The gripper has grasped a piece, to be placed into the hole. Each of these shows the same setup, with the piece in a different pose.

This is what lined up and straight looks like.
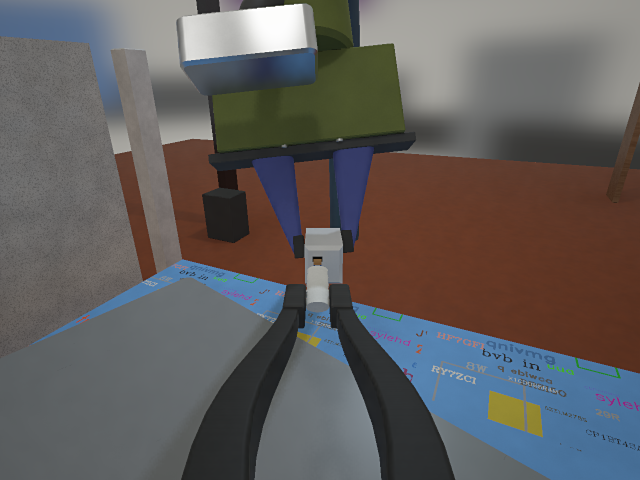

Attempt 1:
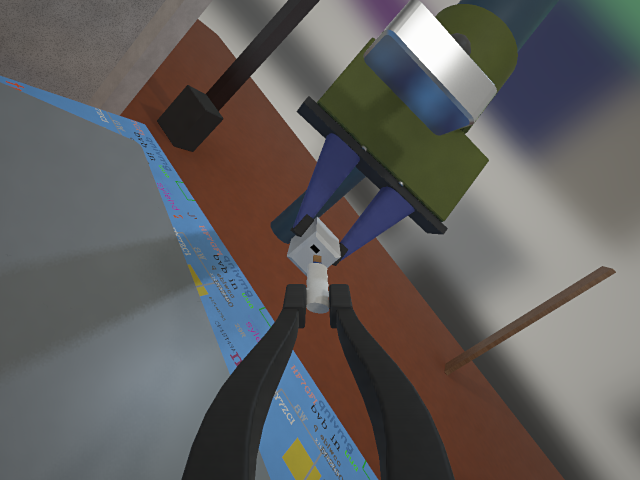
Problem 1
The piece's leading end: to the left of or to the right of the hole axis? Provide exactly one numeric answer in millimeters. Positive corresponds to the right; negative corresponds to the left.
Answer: 1
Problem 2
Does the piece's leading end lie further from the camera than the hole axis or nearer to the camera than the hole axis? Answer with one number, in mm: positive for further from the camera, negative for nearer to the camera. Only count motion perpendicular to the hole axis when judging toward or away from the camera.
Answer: 1
